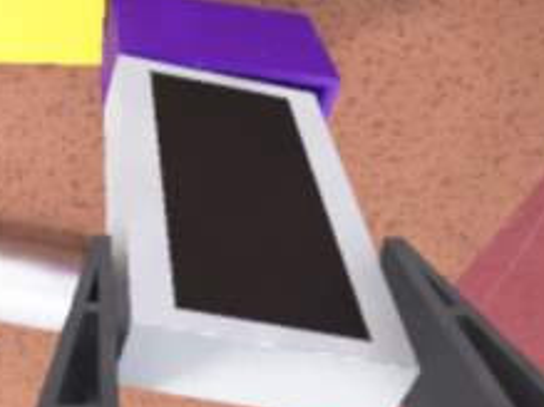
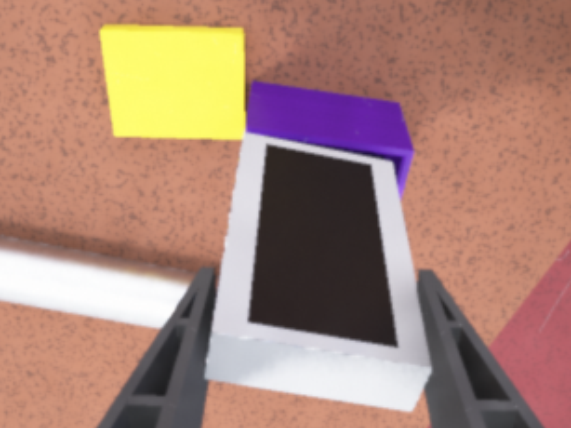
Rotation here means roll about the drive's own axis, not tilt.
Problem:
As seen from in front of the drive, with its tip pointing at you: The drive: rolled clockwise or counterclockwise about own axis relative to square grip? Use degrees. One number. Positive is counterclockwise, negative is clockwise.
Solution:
12
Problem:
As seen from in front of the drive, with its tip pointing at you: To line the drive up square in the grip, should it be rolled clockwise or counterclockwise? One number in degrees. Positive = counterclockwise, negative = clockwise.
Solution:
-12
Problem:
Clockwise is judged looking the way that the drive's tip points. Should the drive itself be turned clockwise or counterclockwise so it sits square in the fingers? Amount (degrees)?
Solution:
counterclockwise, 12°
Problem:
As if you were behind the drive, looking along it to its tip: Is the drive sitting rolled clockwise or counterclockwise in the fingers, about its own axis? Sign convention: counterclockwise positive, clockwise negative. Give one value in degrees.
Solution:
-12
